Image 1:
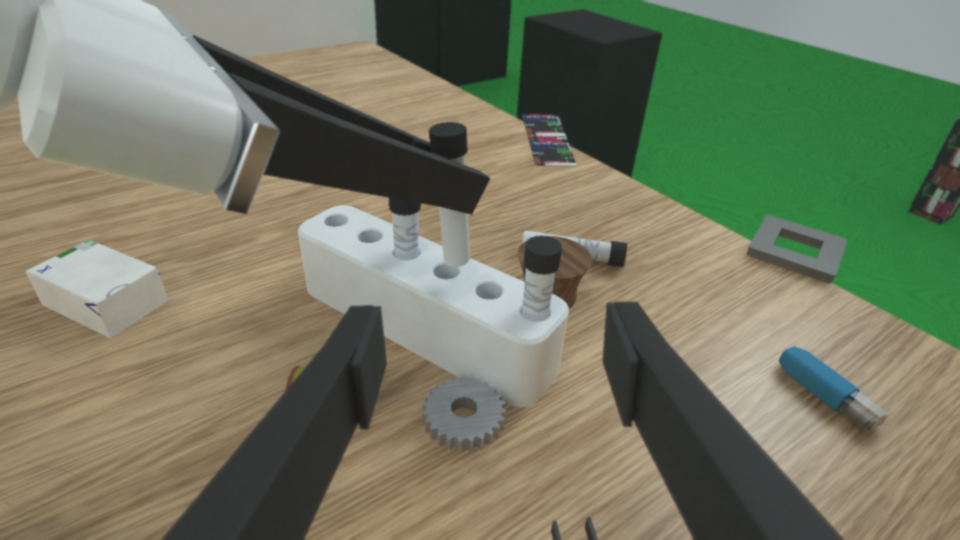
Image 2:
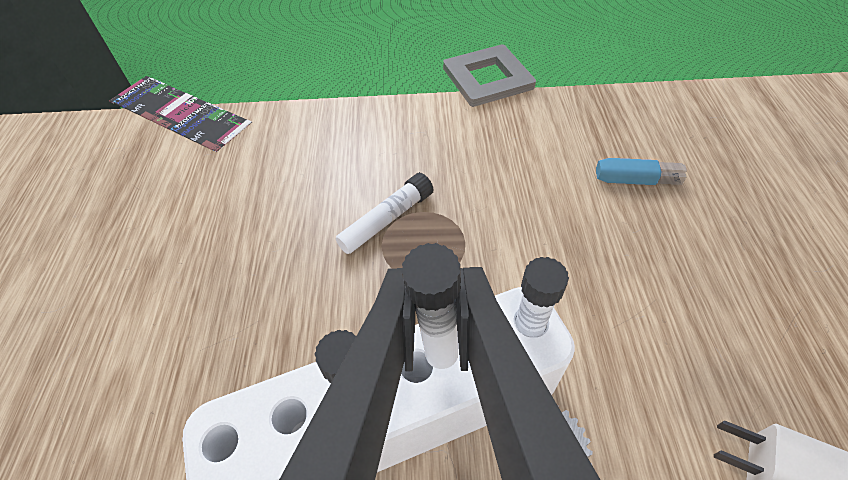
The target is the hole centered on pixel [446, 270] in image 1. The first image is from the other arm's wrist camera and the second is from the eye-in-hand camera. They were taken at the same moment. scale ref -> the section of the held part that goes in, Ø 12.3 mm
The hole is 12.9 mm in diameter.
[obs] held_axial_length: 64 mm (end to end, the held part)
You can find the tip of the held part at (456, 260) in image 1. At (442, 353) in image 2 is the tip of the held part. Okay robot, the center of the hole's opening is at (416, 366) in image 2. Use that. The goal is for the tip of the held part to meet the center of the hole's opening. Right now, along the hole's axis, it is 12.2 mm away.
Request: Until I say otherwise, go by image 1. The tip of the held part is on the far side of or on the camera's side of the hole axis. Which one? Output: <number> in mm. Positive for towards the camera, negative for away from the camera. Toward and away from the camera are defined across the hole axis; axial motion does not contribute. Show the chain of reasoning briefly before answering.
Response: Image 1: tip at (456, 260), hole at (446, 270)
Image 2: tip at (442, 353), hole at (416, 366)
Let g be the gap along the axis, d the offset away from image 1's camera, and s the offset to the right in image 1
s ≈ 5.0 mm
In image 1 it looks 4.8 mm out along the axis: 0.81 g + 0.59 d - 0.01 s = 4.8
In image 2 it looks 9.8 mm across the axis (right is positive): -0.79 d + 0.61 s = 9.8
Solving: g = 12.2 mm, d = -8.5 mm
=> 8.5
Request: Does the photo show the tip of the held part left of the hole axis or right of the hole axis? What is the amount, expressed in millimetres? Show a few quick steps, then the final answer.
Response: Tip at (456, 260), hole at (446, 270)
Gap along the axis ≈ 12.2 mm
Pushed straight in, it lands at (456, 281)
Its miss has a component of 10.4 px right
Scale that way ≈ 2.08 px/mm
Offset = 10.4 / 2.08 = 5.0 mm
=> Right, 5.0 mm
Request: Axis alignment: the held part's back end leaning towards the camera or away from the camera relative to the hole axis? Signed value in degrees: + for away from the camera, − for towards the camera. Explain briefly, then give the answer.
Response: If it were straight, the held part would be seen about 55° from end-on
It's seen about 56° from end-on
Its back end leans 56 - 55 = 1° away from the camera, so its tip points towards the camera
=> 1
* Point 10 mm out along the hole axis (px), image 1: (446, 253)
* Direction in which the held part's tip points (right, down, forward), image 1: [0.04, 0.81, 0.58]
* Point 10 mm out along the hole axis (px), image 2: (415, 355)
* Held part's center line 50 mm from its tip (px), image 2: (433, 291)
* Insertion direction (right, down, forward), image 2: [0.03, 0.59, 0.80]
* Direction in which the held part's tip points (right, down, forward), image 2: [0.08, 0.54, 0.84]
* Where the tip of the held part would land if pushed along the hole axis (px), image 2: (441, 366)
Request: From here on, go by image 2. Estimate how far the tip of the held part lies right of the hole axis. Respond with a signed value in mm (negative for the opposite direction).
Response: 9.9
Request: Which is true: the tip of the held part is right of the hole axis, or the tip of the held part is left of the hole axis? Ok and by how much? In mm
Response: Right, 9.9 mm
